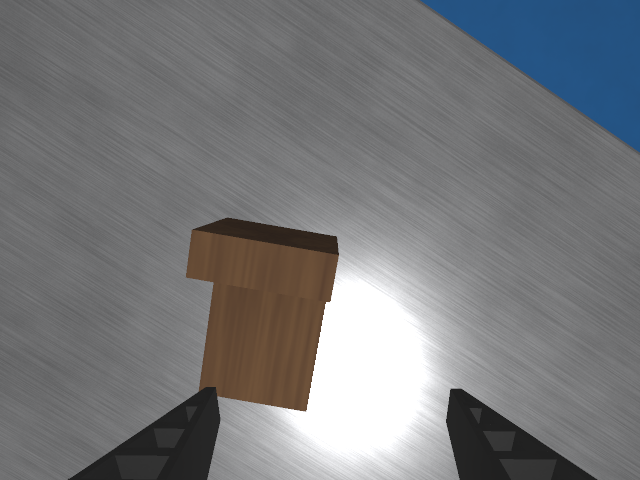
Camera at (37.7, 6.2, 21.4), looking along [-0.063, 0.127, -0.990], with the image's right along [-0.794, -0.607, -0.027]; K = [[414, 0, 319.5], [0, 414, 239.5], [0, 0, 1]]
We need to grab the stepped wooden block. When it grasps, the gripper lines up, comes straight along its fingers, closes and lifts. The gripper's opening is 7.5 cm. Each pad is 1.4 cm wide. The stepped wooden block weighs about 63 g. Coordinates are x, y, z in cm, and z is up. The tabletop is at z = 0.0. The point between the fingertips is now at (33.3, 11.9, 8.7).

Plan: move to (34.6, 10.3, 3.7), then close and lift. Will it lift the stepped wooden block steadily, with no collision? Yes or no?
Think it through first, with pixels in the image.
Open fingertips: (244, 299) and (415, 299)
Their height above the table: 3.7 cm
Way in: clear.
The fingers overlap it by 1.0 cm from their tips.
They only catch its edge, so the first finger pushes it aside.
Answer: No

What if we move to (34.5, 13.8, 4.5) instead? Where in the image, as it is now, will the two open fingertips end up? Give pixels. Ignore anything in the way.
(195, 367) and (369, 368)

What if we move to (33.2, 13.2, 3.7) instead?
(233, 367) and (399, 367)

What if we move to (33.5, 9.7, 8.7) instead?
(251, 348) and (487, 348)

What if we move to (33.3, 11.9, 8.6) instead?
(219, 401) and (446, 402)

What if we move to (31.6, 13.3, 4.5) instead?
(256, 396) and (429, 397)

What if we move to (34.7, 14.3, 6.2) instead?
(171, 391) and (361, 392)
